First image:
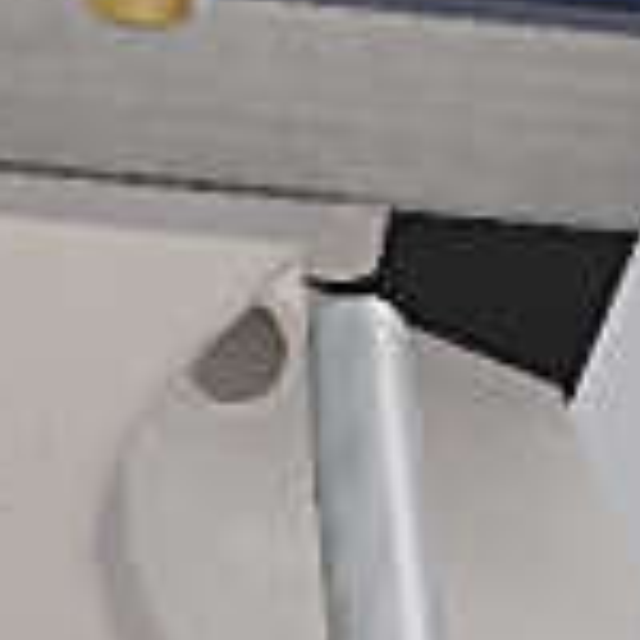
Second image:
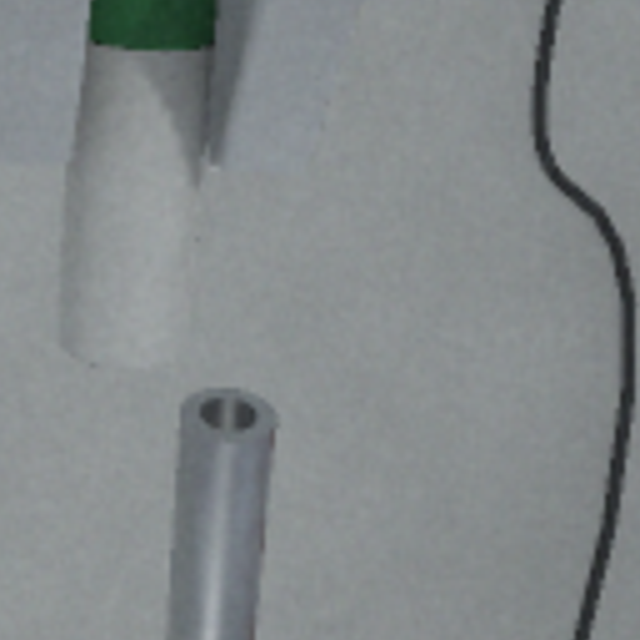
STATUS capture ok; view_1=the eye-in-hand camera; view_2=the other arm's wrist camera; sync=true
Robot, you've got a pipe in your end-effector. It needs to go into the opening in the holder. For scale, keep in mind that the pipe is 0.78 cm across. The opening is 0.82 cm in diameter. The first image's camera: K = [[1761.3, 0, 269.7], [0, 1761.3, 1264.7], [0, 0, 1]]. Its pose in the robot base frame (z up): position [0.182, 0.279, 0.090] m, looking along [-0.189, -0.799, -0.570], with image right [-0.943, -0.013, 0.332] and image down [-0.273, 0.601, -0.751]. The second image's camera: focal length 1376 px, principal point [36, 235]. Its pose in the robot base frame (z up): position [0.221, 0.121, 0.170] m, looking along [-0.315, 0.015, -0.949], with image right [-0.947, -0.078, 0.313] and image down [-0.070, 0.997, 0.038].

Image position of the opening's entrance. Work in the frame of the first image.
[233, 351]
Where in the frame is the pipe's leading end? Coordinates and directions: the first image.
[356, 346]
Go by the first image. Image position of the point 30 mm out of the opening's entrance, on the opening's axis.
[231, 589]
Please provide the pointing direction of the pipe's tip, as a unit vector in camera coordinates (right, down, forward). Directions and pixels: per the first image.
[-0.05, -0.89, 0.45]
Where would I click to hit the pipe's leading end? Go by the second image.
[228, 414]
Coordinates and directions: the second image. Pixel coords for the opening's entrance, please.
[120, 344]
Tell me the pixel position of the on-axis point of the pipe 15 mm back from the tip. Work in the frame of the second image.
[216, 560]
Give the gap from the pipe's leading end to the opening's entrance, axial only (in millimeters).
4
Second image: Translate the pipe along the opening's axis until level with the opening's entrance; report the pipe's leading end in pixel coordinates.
[233, 364]
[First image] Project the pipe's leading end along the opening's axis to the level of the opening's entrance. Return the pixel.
[354, 316]
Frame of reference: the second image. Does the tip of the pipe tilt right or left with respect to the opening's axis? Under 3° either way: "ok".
ok
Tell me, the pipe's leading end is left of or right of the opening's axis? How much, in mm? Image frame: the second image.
9 mm right
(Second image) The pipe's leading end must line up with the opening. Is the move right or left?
left
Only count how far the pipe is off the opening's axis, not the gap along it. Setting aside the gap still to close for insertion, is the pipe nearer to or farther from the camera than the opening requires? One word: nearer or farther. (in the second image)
nearer
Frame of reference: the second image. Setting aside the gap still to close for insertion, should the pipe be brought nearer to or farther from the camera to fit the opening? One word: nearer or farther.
farther
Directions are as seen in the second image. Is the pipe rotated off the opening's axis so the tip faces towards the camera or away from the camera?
towards
